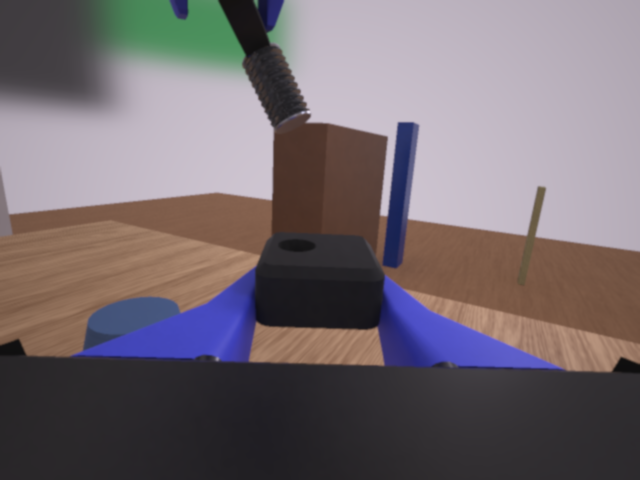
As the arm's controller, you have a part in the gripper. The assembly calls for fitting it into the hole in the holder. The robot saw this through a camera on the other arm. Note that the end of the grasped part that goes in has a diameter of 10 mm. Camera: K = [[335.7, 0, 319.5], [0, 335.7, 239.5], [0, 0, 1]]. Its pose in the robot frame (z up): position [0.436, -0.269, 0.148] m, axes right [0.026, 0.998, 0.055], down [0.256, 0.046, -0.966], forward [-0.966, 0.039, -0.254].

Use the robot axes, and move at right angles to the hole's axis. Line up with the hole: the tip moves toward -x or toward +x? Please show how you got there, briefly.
Move to the right ≈ 1.8 mm, along [-0.04, 1.00, 0.01]
Move further from the camera ≈ 8.6 mm, along [-1.00, -0.04, 0.06]
x: 1.8 × -0.04 + 8.6 × -1.0 = -8.7 mm
Answer: -x
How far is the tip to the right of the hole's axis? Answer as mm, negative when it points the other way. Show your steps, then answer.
Tip at (293, 124), hole at (297, 245)
Gap along the axis ≈ 32.9 mm
Pushed straight in, it lands at (290, 255)
Its miss has a component of 6.4 px to the left
Scale that way ≈ 3.63 px/mm
Offset = 6.4 / 3.63 = 1.8 mm
Answer: -1.8
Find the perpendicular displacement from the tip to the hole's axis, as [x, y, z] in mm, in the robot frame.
[-8.6, 1.4, 0.5]
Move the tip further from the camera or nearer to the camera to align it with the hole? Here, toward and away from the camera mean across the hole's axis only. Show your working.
Tip at (293, 124), hole at (297, 245)
Gap along the axis ≈ 32.9 mm
Pushed straight in, it lands at (290, 255)
Its miss has a component of 10.7 px nearer to the camera
Scale that way ≈ 1.25 px/mm
Offset = 10.7 / 1.25 = 8.6 mm
Answer: Further
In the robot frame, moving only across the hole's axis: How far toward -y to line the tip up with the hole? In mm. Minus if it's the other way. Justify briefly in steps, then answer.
Move to the right ≈ 1.8 mm, along [-0.04, 1.00, 0.01]
Move further from the camera ≈ 8.6 mm, along [-1.00, -0.04, 0.06]
y: 1.8 × 1.0 + 8.6 × -0.04 = 1.5 mm
Answer: -1.5
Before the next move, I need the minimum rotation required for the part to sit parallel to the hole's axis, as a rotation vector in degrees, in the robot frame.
[-29, 13, 2]
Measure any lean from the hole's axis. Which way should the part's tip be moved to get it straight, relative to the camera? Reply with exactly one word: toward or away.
away
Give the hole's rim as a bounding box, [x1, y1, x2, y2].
[277, 239, 316, 251]
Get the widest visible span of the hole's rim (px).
39 px
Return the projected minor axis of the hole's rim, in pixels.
13 px
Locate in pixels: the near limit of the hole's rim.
(296, 251)
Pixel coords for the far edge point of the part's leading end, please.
(295, 128)
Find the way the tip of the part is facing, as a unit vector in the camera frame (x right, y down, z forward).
[0.43, 0.90, 0.09]
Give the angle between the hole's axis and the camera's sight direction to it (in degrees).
71 degrees
